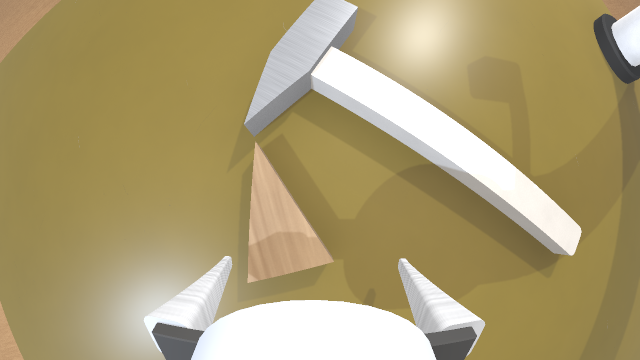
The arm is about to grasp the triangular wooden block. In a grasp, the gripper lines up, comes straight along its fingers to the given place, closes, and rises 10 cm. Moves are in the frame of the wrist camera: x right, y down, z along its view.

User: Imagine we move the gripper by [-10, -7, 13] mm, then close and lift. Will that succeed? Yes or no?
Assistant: Yes

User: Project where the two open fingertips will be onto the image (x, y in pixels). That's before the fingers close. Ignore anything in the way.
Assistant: [220, 242] and [374, 245]

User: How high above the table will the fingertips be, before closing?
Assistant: 8 mm
